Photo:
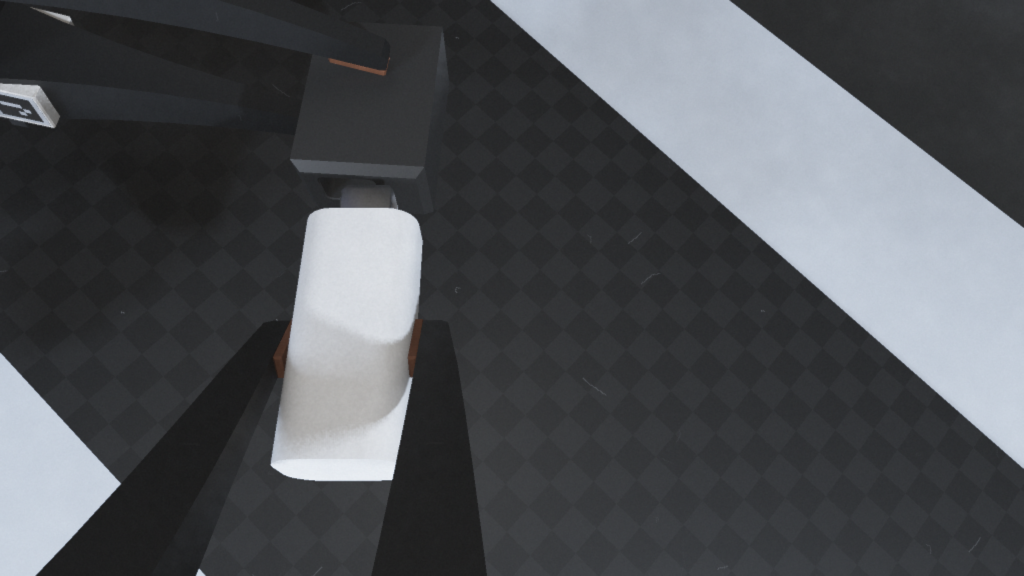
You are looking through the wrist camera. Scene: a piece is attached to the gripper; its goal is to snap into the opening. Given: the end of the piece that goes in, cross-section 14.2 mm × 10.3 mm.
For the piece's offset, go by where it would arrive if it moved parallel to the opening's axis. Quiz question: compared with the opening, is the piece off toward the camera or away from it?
Toward it
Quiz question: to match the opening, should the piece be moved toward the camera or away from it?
Away from it
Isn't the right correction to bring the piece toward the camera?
No
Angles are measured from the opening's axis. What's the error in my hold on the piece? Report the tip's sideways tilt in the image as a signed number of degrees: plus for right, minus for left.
-2.5°
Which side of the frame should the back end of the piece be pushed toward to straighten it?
Left
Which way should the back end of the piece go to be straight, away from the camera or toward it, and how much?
Away from the camera, 5.8 degrees.
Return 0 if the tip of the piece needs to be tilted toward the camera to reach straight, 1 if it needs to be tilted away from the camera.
0
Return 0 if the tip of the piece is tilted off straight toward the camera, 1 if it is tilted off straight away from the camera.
1
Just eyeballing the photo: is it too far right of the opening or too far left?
It's too far right.
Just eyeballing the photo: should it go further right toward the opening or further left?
It should go further left.
